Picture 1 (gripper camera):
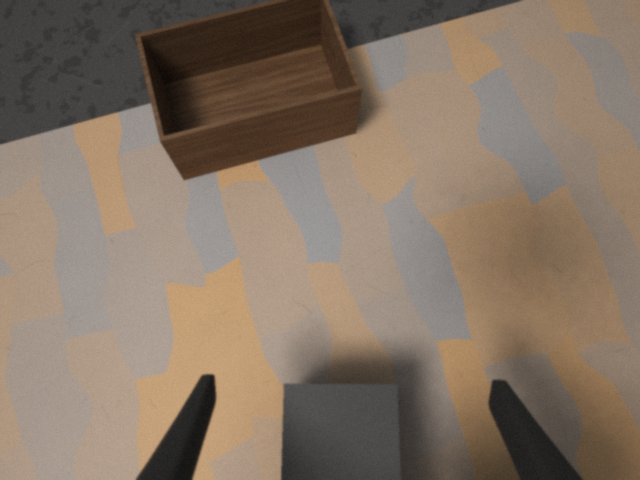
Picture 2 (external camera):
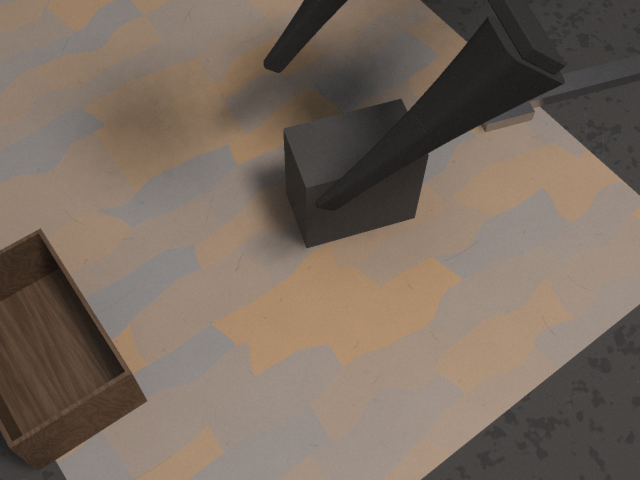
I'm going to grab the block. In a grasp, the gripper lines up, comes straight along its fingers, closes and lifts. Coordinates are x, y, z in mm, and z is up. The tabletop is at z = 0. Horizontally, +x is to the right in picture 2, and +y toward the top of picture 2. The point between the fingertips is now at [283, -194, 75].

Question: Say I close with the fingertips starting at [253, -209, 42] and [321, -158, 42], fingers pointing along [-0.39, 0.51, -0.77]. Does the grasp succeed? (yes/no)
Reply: no
